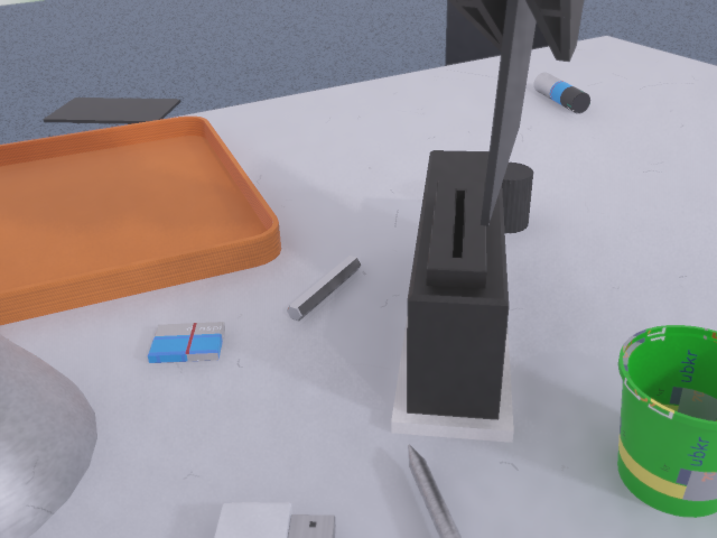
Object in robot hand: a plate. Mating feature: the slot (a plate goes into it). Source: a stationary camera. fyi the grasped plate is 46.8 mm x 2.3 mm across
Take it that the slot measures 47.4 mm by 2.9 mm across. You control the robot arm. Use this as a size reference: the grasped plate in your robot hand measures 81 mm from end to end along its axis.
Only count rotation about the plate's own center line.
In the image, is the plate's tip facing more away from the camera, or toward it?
away
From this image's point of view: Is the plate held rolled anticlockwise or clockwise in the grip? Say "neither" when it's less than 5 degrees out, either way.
anticlockwise
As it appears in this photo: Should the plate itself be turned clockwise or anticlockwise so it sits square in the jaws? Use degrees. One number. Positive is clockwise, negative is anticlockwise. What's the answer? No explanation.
+16
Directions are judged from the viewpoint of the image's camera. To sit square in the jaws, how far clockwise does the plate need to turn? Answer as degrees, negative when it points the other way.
+16
